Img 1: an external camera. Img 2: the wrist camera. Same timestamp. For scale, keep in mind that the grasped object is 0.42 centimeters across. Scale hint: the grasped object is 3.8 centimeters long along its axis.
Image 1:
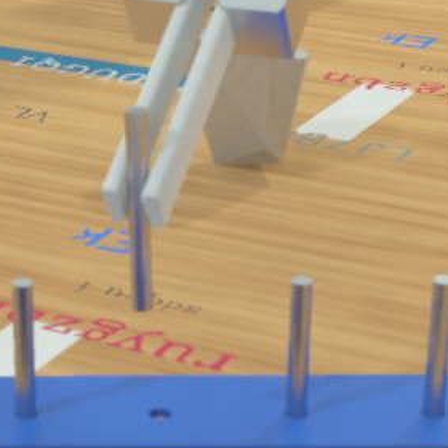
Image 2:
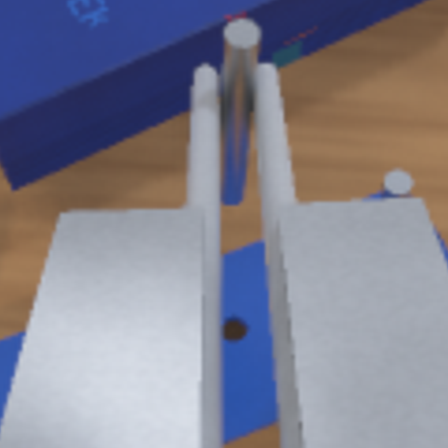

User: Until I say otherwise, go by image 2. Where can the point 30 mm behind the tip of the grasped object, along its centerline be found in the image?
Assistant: [239, 74]
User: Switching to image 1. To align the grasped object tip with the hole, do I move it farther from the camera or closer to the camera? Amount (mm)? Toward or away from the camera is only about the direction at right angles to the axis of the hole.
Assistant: Farther, 9 mm
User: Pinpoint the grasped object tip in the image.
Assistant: [142, 307]
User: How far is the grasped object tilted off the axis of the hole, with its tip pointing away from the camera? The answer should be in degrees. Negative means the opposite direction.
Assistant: -2
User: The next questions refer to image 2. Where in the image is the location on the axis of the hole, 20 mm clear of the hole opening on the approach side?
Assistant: [232, 276]
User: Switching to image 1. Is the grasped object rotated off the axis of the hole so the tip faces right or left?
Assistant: Right
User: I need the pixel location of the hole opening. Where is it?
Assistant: [160, 413]
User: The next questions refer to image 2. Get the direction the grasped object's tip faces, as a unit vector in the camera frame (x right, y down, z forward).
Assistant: [-0.06, 0.58, 0.82]
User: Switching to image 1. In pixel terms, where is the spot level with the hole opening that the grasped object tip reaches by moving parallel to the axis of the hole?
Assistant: [141, 435]
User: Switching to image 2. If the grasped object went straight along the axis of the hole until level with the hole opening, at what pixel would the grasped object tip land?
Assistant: [232, 274]
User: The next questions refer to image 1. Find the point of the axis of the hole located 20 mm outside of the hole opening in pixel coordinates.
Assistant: [161, 322]
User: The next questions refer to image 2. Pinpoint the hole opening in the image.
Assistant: [233, 328]
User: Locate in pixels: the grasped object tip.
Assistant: [230, 193]
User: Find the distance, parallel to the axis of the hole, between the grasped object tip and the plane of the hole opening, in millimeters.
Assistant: 27 mm
